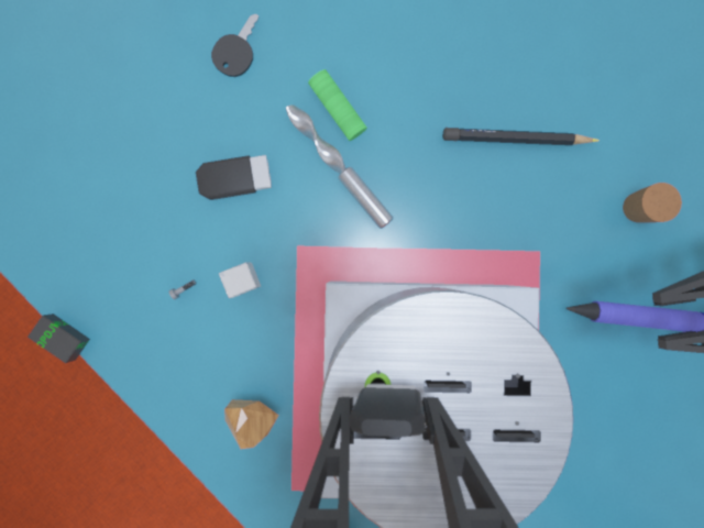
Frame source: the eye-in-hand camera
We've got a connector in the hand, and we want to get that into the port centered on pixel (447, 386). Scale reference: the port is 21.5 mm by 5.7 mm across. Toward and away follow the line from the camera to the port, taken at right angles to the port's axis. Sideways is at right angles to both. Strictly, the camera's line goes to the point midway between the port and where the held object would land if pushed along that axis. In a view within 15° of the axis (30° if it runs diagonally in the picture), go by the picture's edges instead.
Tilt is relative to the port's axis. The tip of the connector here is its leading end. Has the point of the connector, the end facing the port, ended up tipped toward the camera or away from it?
Away from it

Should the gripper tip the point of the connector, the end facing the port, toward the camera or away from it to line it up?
Toward the camera

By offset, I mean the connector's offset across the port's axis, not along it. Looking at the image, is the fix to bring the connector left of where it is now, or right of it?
The fix is to bring it right.

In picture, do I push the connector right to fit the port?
Yes

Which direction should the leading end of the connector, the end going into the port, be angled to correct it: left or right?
left

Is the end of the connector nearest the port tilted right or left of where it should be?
right

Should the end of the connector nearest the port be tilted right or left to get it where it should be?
left
